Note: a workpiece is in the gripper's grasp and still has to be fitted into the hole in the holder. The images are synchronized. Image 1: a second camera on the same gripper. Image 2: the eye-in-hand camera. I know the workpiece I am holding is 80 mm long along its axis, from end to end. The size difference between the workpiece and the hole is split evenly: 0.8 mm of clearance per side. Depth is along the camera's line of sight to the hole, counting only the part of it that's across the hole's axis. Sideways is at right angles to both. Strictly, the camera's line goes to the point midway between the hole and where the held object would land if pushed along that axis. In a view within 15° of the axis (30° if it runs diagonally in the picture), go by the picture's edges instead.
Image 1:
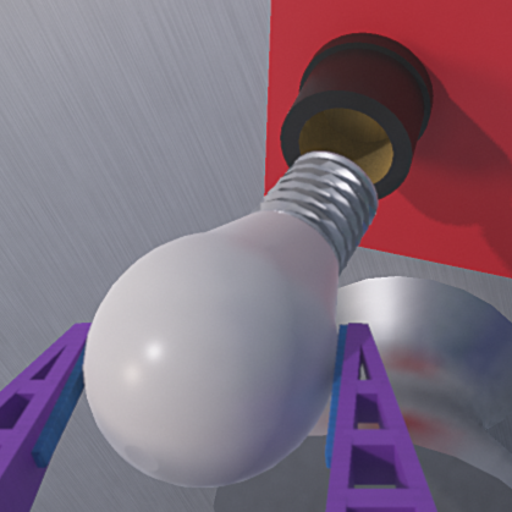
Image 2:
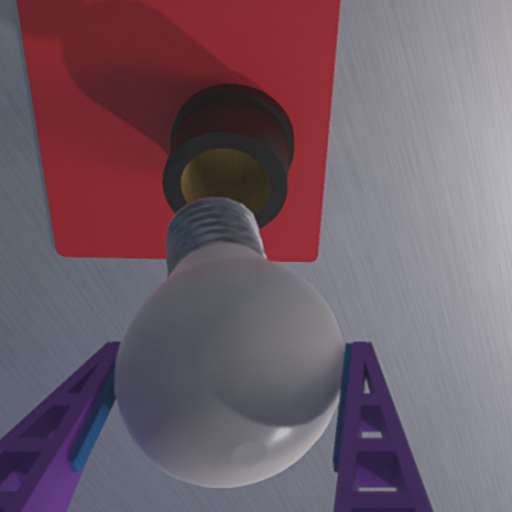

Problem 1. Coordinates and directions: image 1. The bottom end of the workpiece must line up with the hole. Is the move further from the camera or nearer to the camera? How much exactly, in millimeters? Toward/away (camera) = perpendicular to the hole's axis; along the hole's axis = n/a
further, 2.8 mm
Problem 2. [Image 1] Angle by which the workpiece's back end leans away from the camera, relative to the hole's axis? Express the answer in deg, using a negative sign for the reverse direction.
5
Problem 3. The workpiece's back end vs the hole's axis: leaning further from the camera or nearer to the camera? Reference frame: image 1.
further
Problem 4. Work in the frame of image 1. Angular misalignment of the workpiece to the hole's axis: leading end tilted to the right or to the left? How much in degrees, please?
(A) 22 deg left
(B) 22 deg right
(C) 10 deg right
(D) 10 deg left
C
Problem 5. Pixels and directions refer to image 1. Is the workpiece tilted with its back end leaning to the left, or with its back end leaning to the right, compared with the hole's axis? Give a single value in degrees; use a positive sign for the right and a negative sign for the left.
-10
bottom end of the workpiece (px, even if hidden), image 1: [334, 190]
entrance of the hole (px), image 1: [345, 149]
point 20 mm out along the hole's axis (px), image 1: [328, 190]
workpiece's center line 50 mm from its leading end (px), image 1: [232, 332]
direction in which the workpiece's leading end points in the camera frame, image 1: [0.34, -0.53, 0.78]
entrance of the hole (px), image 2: [226, 186]
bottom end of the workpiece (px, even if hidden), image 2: [212, 233]
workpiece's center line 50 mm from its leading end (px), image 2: [231, 348]
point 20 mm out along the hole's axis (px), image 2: [219, 221]
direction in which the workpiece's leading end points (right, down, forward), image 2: [-0.34, -0.46, 0.82]
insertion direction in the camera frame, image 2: [-0.15, -0.51, 0.85]
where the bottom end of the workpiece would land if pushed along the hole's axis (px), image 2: [220, 193]
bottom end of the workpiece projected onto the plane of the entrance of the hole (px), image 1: [352, 144]
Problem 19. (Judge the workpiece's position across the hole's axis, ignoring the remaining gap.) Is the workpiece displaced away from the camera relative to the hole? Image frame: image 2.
Yes
